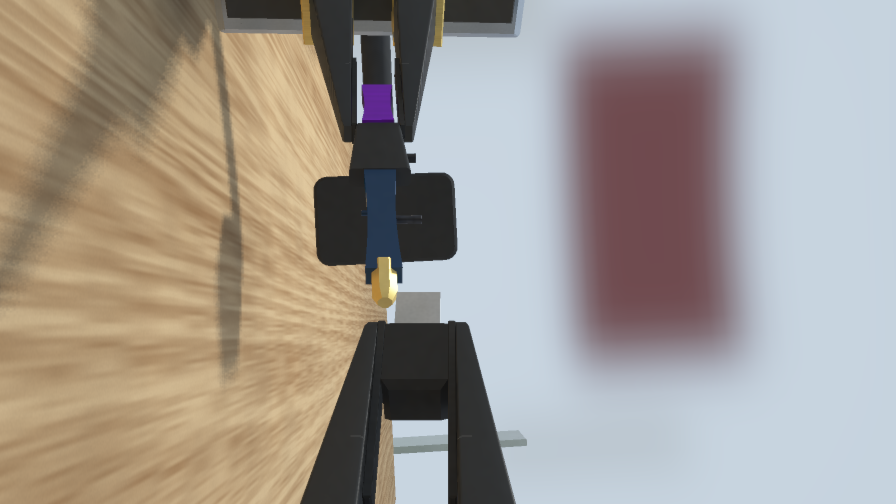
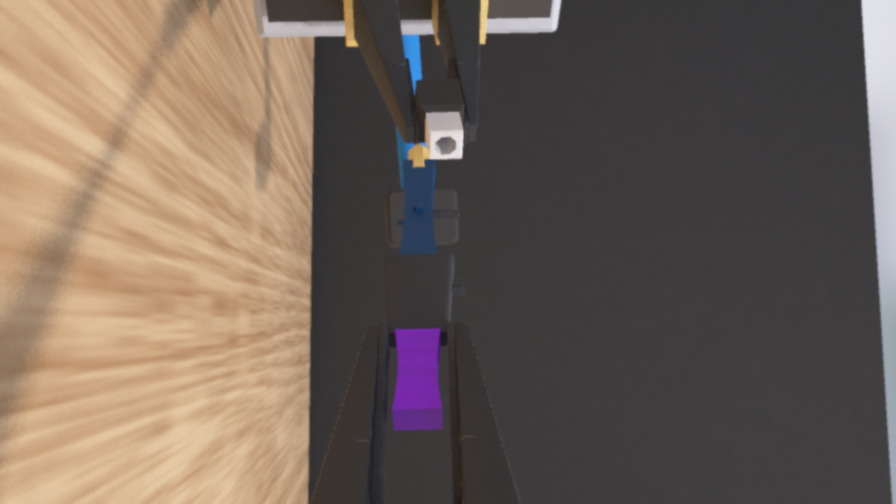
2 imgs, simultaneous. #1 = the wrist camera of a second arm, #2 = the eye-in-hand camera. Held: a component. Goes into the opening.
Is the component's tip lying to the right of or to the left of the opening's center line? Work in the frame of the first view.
Left
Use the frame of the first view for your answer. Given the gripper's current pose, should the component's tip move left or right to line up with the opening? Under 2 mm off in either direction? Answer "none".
Right
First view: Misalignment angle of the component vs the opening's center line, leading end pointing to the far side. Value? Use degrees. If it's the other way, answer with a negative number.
-1
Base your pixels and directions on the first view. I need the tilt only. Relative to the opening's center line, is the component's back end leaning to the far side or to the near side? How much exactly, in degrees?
1° to the far side
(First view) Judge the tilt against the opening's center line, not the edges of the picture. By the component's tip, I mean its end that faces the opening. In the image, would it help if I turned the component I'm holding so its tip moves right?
No
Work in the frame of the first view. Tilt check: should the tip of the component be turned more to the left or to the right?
left
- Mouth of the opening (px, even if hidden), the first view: (419, 305)
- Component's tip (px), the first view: (385, 302)
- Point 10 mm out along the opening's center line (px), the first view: (420, 270)
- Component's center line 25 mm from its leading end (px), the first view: (381, 221)
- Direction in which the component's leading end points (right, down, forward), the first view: [0.09, 0.67, -0.74]
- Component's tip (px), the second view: (418, 149)
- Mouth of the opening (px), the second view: (445, 145)
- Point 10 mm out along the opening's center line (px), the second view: (450, 169)
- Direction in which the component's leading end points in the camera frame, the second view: [-0.03, -0.67, 0.74]
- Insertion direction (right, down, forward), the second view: [-0.12, -0.67, 0.73]
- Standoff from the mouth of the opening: 0.3 mm
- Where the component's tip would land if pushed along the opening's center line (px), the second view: (418, 148)
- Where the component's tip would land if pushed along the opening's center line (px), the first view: (385, 303)
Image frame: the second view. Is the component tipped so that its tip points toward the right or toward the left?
Its tip points toward the right.
